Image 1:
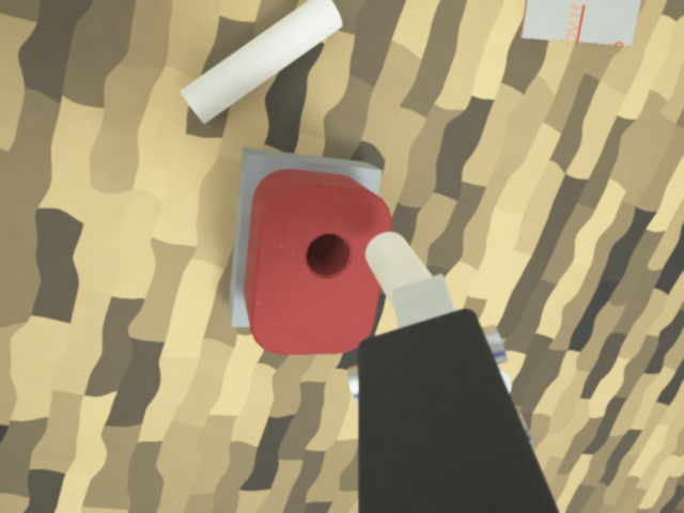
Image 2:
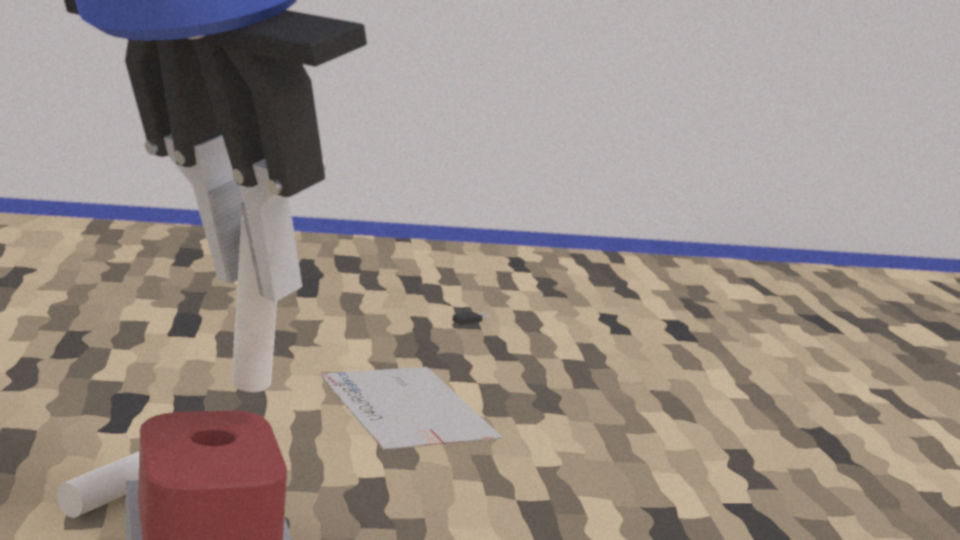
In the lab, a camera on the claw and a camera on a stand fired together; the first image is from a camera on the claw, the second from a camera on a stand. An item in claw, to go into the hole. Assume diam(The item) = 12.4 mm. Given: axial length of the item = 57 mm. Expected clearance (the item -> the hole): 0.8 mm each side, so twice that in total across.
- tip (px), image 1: [386, 251]
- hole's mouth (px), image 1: [328, 255]
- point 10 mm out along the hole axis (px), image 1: [336, 267]
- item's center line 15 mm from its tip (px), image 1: [404, 278]
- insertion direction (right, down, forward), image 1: [-0.28, -0.33, 0.90]
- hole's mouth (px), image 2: [213, 436]
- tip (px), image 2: [251, 382]
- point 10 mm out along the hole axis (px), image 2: [214, 406]
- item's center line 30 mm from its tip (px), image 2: [256, 298]
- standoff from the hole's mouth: 15 mm
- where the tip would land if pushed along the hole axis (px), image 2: [249, 425]
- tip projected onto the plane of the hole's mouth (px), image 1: [369, 235]
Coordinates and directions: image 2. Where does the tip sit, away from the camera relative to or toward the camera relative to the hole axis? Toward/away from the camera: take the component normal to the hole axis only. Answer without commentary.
away
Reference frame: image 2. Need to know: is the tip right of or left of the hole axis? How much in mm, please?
right, 11 mm
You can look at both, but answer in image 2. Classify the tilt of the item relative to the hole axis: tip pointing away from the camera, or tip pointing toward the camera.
away
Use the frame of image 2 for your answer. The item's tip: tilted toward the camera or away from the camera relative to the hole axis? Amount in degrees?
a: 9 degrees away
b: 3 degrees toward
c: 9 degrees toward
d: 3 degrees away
a
